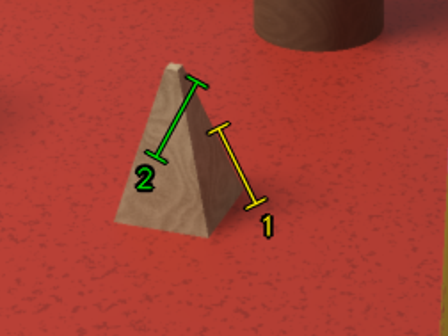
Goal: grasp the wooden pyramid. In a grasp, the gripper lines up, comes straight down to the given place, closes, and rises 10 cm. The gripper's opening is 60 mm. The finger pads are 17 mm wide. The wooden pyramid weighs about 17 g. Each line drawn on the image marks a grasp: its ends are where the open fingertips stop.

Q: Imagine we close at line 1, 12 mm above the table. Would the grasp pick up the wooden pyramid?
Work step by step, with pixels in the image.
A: Open fingertips: [218, 128] and [255, 203]
Way in: clear.
The fingers overlap it by 18 mm from their tips.
They meet a corner or a slope.
That's too steep for friction to hold.
Answer: No
